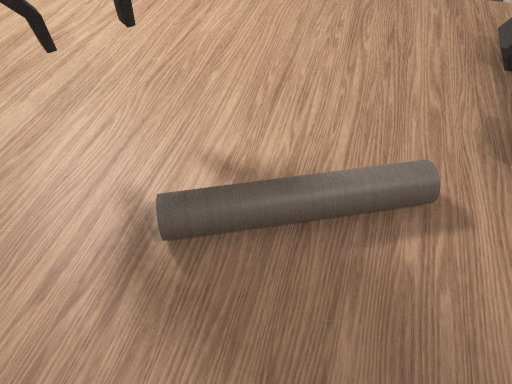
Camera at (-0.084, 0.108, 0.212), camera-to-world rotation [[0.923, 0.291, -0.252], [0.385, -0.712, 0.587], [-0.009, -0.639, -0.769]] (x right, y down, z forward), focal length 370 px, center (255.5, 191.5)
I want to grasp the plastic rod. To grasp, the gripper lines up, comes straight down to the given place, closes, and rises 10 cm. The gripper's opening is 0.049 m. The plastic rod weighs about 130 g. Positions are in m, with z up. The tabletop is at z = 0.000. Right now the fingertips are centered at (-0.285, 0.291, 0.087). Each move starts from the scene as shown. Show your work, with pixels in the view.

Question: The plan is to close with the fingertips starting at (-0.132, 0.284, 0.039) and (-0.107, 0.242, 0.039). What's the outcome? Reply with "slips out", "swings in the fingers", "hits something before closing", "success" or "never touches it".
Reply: Open fingertips: (294, 150) and (310, 207)
Their height above the table: 0.039 m
Way in: clear.
Between the pads: nothing. They close 0.007 m short of it.
Answer: never touches it

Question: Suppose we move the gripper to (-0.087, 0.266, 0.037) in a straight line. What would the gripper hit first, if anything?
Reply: Path of the gripper's tip: (89, 33) to (353, 190)
Height above the table: 0.087 m to 0.037 m
Nothing is in the way.
Answer: Nothing

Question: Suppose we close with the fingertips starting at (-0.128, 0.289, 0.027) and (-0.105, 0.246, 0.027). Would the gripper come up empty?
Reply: Open fingertips: (299, 158) and (314, 214)
Their height above the table: 0.027 m
Way in: clear.
The fingers overlap it by 0.004 m from their tips.
They meet a corner or a slope.
That's too steep for friction to hold.
Answer: Yes

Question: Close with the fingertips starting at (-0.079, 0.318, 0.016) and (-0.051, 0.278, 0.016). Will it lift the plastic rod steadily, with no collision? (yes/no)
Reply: Open fingertips: (374, 161) and (404, 213)
Their height above the table: 0.016 m
Way in: clear.
The fingers overlap it by 0.015 m from their tips.
Width at the pads: 0.031 m
Once gripped, the pads press on it about 5° from head-on.
Weight: about 130 g
Center of mass: (298, 198), 0.064 m horizontally from the middle of where it's gripped
The pads can hold that.
Answer: yes
